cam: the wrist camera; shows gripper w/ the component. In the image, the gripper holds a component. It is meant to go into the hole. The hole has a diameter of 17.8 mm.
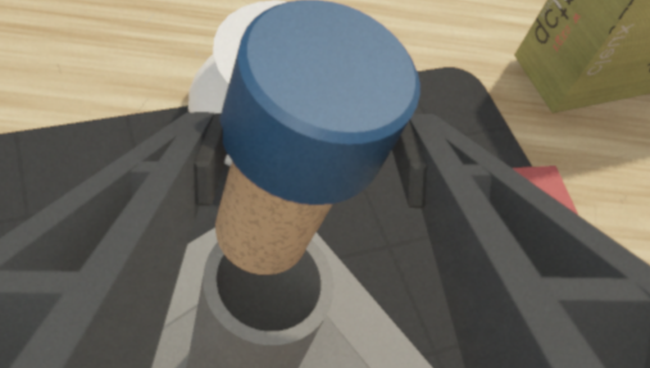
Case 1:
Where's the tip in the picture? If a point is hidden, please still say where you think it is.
(261, 230)

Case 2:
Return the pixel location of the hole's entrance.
(269, 279)

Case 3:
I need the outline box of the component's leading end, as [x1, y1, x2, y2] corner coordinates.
[215, 190, 307, 274]

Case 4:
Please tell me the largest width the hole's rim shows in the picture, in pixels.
106

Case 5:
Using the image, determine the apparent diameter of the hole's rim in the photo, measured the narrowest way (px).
97

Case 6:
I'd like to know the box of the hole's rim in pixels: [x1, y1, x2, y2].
[216, 232, 321, 331]

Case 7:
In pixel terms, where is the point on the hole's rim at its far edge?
(282, 235)

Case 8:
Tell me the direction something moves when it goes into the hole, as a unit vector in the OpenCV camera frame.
[-0.18, 0.62, 0.77]

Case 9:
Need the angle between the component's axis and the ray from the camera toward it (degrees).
31

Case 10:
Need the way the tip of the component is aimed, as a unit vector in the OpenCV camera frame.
[-0.24, 0.61, 0.75]

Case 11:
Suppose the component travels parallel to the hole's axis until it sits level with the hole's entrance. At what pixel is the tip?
(259, 238)

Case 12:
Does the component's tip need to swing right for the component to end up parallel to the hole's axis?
yes

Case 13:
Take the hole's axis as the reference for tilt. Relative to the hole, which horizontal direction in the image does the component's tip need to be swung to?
Right

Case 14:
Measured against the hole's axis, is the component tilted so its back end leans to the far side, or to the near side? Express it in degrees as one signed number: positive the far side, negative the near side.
1

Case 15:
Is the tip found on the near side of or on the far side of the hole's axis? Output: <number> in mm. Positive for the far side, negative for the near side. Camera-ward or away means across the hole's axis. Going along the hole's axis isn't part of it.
7

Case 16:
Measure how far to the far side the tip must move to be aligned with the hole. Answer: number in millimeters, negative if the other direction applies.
-7
